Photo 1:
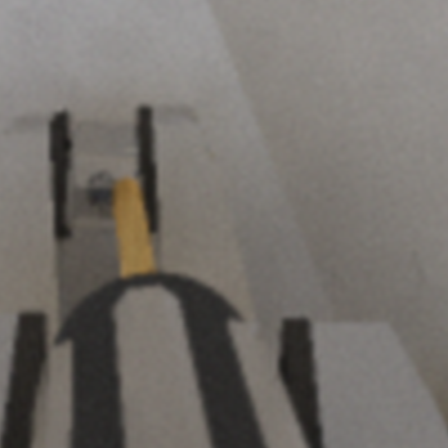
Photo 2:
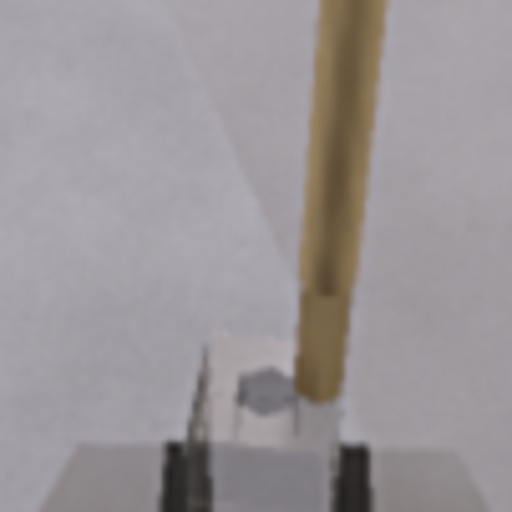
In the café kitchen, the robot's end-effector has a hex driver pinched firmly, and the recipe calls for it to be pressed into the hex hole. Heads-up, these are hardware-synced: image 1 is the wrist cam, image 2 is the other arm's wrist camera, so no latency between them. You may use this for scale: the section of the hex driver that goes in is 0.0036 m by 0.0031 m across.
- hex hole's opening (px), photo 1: [101, 193]
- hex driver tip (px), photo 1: [126, 189]
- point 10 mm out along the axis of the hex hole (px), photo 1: [99, 212]
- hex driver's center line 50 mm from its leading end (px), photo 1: [145, 317]
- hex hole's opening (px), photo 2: [267, 391]
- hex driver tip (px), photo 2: [317, 385]
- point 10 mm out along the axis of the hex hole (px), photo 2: [267, 279]
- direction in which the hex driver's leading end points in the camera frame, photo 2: [-0.03, 0.82, 0.57]
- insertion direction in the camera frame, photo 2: [0.01, 0.83, 0.56]
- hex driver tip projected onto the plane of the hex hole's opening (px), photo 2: [317, 387]
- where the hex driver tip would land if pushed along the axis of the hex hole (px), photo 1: [126, 189]

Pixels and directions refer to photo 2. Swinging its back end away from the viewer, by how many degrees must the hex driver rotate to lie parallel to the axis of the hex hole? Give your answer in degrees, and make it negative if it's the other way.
1

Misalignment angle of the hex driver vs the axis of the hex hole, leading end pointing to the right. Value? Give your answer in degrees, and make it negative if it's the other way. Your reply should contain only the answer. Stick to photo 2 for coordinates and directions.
-2

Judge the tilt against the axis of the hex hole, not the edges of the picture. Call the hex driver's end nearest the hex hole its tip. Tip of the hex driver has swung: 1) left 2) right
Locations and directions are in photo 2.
1

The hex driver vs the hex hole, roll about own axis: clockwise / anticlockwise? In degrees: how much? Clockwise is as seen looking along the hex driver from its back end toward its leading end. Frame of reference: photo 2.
Hard to tell from this view: probably between 17° clockwise and 11° anticlockwise. I'd look again from closer, or from another side.

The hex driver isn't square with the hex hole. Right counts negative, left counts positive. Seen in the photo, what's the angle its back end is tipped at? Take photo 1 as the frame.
-2°

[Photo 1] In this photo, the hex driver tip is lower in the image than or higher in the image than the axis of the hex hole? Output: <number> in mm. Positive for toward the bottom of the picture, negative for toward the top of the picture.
-0.6
